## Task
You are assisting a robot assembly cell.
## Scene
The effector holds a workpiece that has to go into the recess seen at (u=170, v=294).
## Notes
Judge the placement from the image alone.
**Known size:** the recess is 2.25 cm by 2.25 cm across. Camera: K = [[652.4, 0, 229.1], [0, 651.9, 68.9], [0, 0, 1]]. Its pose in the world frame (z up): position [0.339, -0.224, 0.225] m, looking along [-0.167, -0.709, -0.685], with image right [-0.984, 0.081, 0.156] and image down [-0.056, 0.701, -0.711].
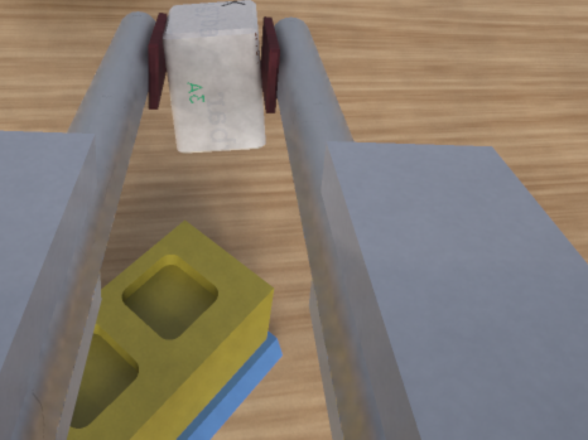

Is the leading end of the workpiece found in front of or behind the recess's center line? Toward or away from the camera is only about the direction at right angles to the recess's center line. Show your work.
Leading end at [222, 130], recess at [170, 294]
Gap along the axis ≈ 78.7 mm
Pushed straight in, it lands at [212, 332]
Its miss has a component of 38.3 px toward the viewer
Scale that way ≈ 3.14 px/mm
Offset = 38.3 / 3.14 = 12.2 mm
Final answer: in front
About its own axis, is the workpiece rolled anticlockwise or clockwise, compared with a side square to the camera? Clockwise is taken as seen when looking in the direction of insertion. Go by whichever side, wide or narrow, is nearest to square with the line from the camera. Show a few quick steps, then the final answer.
Across its leading end, its midline runs from [183, 133] to [260, 128]
Square to the camera, that would run from [183, 134] to [260, 126]
So it's rolled about 4° clockwise
Final answer: clockwise
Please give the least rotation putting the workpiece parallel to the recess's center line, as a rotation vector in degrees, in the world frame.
[-14, -6, 1]
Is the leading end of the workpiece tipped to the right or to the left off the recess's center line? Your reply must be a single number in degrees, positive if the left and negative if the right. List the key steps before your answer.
Leading end at [222, 130]
20 mm back along its center line: [213, 42]
If it were straight, that would be at [226, 54]
The difference has a component of 11.8 px to the left
At about 5.18 px/mm, that's 11.8 / 5.18 = 2.3 mm
Its rear end leans asin(2.3 / 20) = 7° that way, so its leading end points to the right
Final answer: -7
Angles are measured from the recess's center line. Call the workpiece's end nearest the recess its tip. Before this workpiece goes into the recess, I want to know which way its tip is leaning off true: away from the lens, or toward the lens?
Toward the lens
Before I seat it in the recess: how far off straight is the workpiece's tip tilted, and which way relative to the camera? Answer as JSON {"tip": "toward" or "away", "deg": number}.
{"tip": "toward", "deg": 14}
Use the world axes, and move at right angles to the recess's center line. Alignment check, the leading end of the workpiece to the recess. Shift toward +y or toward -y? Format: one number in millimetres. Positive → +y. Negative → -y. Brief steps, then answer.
Move to the right ≈ -12.2 mm, along [-0.99, 0.05, 0.11]
Move away from the viewer ≈ 12.2 mm, along [-0.06, -0.99, -0.10]
y: -12.2 × 0.05 + 12.2 × -0.99 = -12.7 mm
Final answer: -12.7
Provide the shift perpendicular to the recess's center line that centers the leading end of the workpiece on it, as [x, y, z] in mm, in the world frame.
[11.4, -12.7, -2.6]
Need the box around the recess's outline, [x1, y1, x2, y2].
[116, 249, 223, 345]
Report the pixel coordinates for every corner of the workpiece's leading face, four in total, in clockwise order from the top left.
[186, 114], [259, 109], [262, 148], [181, 153]
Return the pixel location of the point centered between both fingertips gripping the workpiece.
[214, 43]
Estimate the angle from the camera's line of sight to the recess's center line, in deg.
33
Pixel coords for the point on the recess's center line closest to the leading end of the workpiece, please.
[165, 92]
